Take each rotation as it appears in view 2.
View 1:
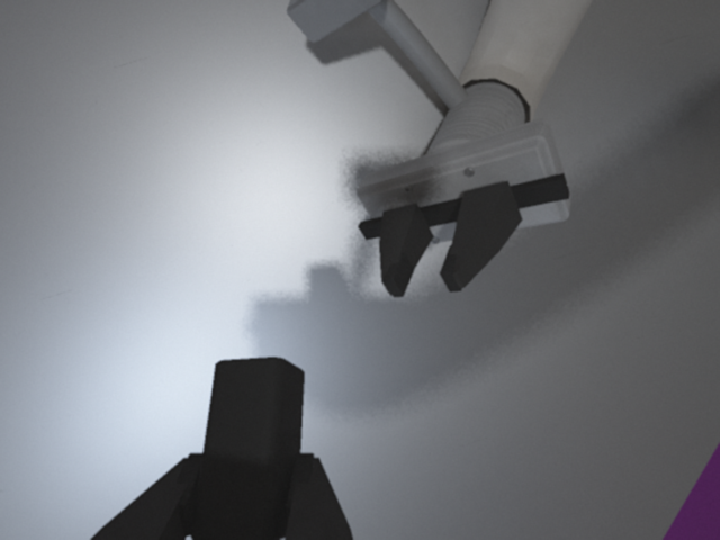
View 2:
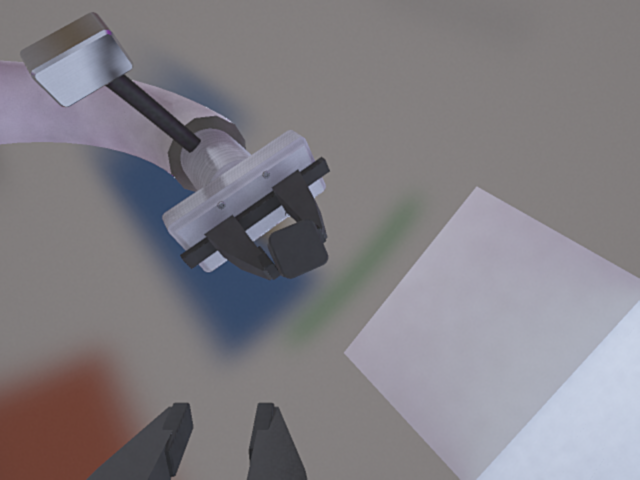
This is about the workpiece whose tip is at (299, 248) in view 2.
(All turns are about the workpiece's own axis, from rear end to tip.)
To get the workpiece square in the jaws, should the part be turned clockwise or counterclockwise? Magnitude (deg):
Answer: 13° counterclockwise
